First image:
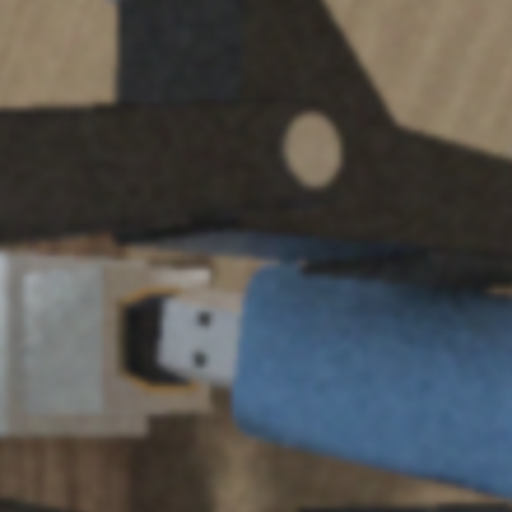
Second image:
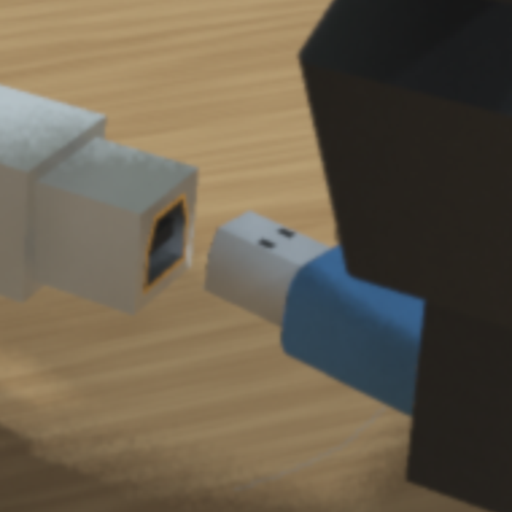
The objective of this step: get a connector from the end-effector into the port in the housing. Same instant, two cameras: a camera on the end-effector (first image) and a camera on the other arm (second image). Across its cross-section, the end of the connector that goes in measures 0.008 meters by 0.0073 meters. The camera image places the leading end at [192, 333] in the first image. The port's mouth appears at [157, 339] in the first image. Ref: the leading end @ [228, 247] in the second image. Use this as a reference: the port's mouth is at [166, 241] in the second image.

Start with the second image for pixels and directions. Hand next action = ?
Tilt the connector's rear end 7° toward the top of the picture and 7° away from the viewer, pivoting on its leading end. Move the connector 1.4 mm toward the bottom of the picture and 0.6 mm away from the viewer. Then guide it straight in.
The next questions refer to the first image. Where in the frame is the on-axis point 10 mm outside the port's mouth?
[224, 334]
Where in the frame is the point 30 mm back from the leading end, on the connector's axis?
[435, 380]
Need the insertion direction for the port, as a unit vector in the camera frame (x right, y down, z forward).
[-0.75, 0.00, 0.66]
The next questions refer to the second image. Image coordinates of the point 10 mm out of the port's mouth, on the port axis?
[249, 267]
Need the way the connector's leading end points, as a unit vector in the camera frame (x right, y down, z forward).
[-0.69, -0.34, 0.64]
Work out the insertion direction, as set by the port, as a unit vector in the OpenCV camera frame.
[-0.80, -0.25, 0.55]
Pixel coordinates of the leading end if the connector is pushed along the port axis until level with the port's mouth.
[168, 228]
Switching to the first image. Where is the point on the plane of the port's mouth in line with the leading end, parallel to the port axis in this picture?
[144, 336]
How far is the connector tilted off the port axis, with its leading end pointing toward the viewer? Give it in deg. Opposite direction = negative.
1
